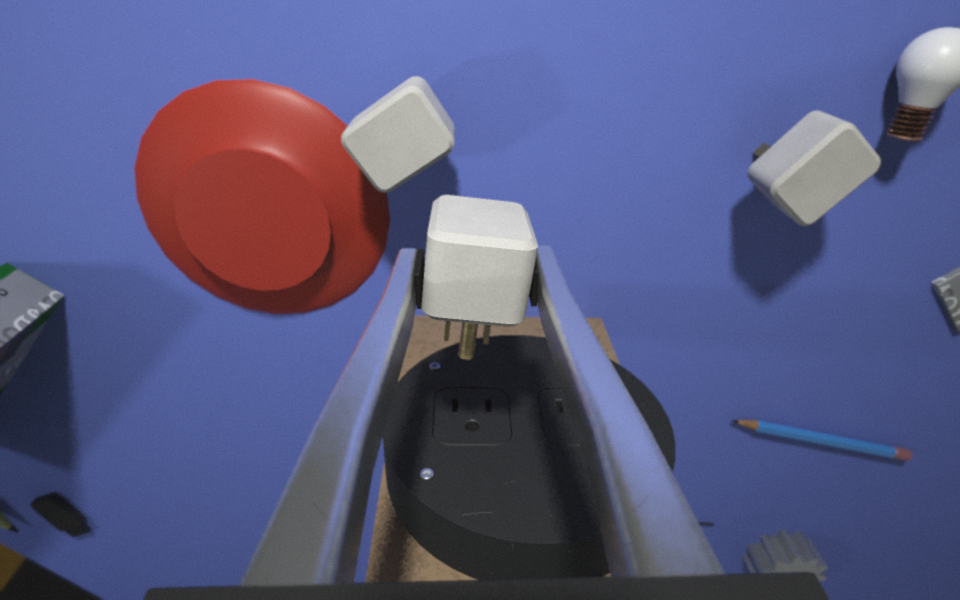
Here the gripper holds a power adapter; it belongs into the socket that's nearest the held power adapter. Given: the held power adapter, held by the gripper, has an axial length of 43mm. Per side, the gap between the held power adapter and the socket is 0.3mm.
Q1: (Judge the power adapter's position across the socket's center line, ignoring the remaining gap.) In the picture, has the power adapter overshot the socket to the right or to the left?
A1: It has overshot to the left.
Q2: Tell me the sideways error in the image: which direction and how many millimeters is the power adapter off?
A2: Left, 2.7 mm
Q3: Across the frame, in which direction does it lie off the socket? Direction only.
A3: left
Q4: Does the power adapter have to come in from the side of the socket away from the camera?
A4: No
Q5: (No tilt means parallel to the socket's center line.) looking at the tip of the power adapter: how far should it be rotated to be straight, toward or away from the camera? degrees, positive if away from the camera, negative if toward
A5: +4°
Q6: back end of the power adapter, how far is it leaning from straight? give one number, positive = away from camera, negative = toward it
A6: +4°
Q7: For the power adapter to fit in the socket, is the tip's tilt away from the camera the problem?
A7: No
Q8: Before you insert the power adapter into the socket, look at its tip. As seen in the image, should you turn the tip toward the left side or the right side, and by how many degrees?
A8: The right side, 5 degrees
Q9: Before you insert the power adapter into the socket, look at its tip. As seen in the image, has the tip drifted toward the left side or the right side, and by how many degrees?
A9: The left side, 5 degrees
